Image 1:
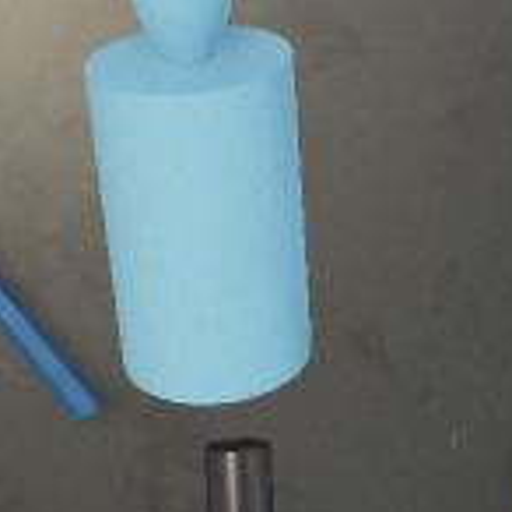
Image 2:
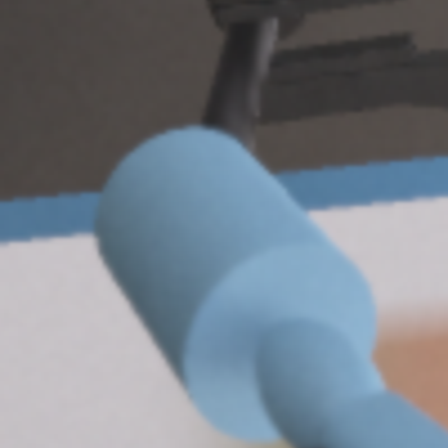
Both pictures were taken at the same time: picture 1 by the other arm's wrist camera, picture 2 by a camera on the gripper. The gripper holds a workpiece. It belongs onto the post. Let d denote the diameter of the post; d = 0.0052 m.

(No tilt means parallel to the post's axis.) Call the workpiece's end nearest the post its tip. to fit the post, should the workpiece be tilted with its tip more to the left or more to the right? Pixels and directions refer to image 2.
right
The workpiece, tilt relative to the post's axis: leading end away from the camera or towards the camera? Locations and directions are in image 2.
away
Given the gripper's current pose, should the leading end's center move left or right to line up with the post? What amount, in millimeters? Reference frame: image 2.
right, 2.2 mm
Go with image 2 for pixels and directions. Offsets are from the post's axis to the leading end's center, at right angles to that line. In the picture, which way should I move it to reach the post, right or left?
right
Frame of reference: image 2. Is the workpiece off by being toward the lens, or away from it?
Away from the lens, 2.2 mm.
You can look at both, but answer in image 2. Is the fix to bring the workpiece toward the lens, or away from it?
Toward the lens, 2.2 mm.
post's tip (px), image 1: [237, 444]
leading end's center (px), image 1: [217, 354]
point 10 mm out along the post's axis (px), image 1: [230, 315]
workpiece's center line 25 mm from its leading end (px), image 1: [188, 53]
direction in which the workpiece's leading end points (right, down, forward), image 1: [0.07, 0.89, 0.45]
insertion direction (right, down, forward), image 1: [0.05, 1.00, 0.04]
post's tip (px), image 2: [220, 161]
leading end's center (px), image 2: [180, 211]
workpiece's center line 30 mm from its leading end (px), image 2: [310, 377]
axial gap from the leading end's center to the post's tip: 6.7 mm
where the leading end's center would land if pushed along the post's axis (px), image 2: [189, 177]
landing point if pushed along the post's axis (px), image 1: [222, 438]
